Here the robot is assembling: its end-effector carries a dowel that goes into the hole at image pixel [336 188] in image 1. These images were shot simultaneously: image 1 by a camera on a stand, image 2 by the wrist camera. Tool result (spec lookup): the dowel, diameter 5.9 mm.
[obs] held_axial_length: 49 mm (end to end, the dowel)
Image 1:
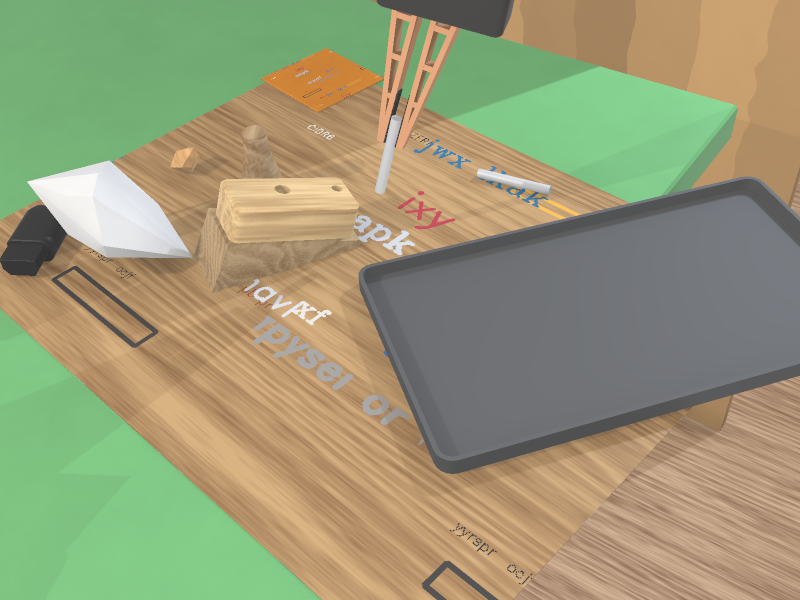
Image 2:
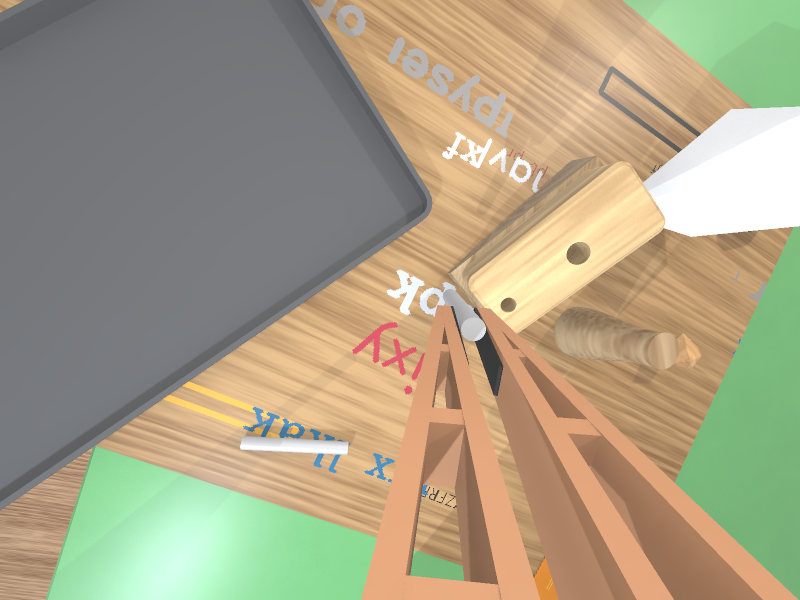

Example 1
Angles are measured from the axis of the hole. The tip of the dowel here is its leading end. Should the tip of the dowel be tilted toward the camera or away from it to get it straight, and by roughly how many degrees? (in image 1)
Toward the camera, 5°

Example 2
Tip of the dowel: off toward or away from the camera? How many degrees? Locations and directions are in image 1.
Away, 5°

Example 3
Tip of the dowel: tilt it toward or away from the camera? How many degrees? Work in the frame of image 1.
Toward, 5°

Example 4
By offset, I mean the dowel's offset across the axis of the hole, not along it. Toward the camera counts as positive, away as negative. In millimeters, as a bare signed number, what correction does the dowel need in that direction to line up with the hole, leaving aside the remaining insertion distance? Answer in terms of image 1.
-11.6

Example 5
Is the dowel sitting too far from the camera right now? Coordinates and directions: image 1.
No

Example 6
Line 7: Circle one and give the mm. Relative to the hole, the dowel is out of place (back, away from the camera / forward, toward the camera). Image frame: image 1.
Forward, toward the camera, 11.6 mm

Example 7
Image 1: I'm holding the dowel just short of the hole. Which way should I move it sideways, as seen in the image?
Left.
